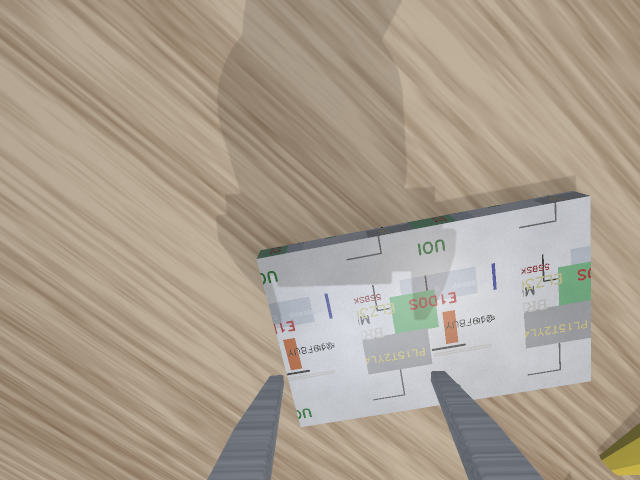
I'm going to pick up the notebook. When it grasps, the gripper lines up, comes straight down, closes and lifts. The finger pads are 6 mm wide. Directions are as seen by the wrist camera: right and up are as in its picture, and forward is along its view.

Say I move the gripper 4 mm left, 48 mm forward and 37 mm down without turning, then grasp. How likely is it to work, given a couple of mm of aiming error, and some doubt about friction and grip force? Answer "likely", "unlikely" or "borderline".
unlikely

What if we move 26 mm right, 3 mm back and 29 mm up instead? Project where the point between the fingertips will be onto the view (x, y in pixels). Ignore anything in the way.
[421, 307]

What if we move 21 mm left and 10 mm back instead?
[305, 386]
